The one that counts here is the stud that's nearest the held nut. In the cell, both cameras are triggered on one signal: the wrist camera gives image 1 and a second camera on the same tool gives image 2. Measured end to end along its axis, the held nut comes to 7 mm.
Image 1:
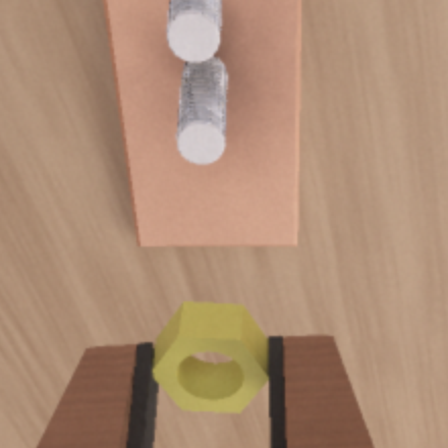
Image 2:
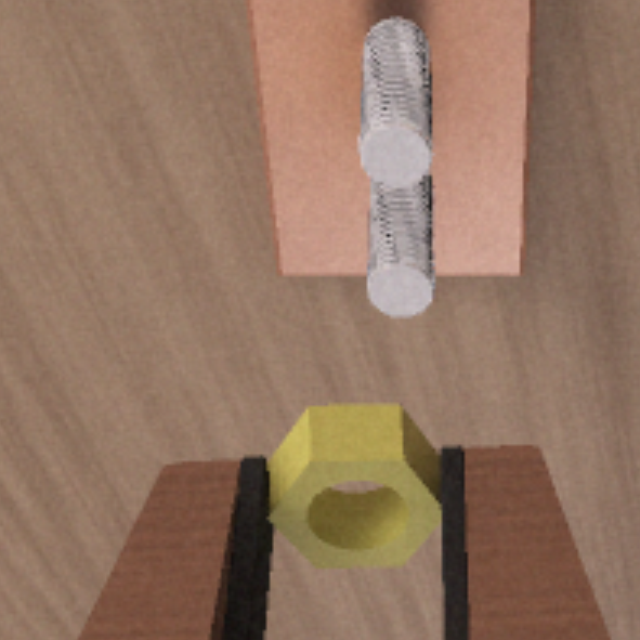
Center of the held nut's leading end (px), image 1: [214, 339]
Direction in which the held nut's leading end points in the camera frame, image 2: [-0.11, -0.76, 0.64]
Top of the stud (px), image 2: [396, 157]
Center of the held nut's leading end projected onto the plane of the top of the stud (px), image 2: [365, 159]
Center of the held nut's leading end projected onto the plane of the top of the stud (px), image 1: [220, 143]
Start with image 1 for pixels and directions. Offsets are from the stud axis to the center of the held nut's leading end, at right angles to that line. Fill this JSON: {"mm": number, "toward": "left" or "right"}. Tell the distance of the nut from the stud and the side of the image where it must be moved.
{"mm": 3.2, "toward": "left"}
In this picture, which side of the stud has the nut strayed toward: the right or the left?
It has strayed toward the right.
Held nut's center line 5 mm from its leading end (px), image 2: [357, 500]
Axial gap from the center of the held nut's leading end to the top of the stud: 46.1 mm
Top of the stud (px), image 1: [200, 144]
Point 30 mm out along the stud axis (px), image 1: [193, 262]
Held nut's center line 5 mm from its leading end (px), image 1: [211, 366]
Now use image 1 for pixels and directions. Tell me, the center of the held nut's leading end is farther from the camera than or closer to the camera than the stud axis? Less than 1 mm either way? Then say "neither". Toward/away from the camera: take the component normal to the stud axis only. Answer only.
neither
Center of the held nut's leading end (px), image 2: [356, 458]
